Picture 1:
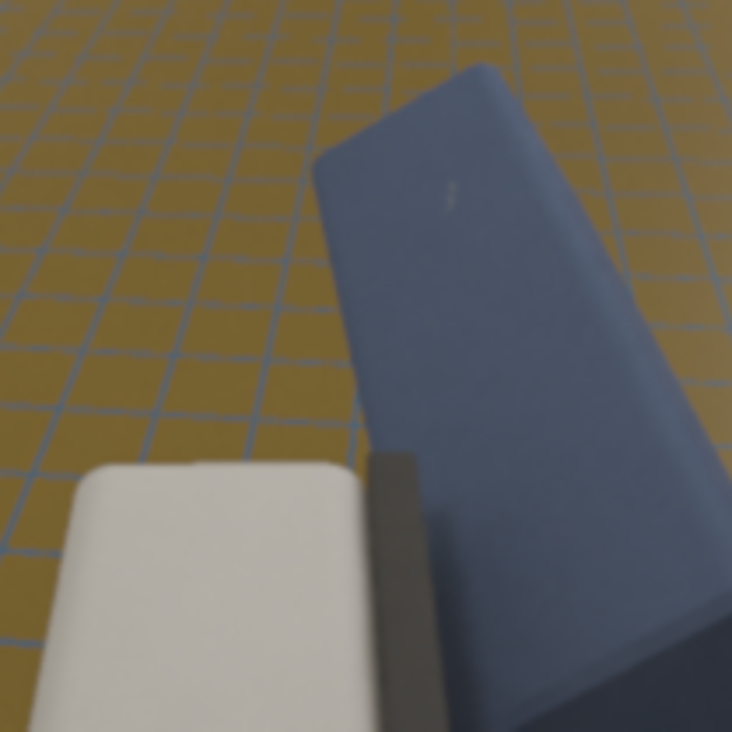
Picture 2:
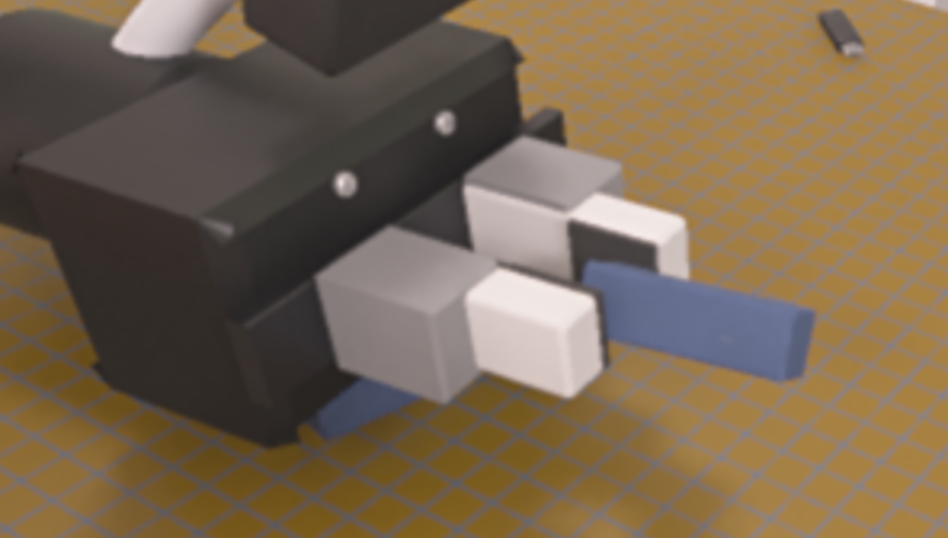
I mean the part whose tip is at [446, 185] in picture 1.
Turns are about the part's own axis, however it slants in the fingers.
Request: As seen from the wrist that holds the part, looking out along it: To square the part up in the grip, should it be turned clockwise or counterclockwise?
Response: Clockwise
